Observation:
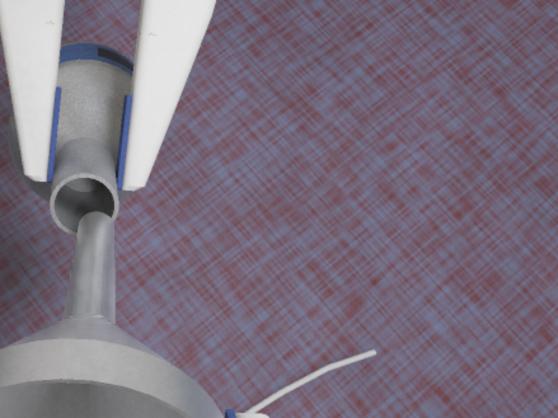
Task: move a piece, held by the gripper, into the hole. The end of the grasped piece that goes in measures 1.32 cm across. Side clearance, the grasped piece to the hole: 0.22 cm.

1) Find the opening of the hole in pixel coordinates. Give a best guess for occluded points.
(84, 205)
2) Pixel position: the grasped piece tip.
(96, 226)
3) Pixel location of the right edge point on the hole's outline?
(114, 205)
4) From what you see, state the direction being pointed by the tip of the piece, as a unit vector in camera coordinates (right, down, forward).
[0.06, -0.54, 0.84]
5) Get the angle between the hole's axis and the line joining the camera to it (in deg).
23 degrees
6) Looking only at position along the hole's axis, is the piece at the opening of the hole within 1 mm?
Yes
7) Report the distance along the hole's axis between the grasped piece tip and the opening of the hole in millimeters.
1 mm
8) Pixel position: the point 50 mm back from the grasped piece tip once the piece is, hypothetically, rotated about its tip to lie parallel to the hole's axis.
(99, 316)
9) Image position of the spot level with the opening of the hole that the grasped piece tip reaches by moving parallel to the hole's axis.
(96, 225)
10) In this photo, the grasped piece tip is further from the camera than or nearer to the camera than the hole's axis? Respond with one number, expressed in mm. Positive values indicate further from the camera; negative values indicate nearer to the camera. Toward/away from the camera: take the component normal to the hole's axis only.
+6
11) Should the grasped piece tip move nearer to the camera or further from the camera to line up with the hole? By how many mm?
Nearer, 6 mm
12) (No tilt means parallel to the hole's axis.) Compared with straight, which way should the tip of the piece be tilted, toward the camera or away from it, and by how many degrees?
Away from the camera, 8°
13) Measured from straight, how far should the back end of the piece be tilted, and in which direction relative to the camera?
8°, toward the camera
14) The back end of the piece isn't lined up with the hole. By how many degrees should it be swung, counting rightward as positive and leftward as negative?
+4°
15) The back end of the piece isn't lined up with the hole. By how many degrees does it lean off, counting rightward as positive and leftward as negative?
-4°
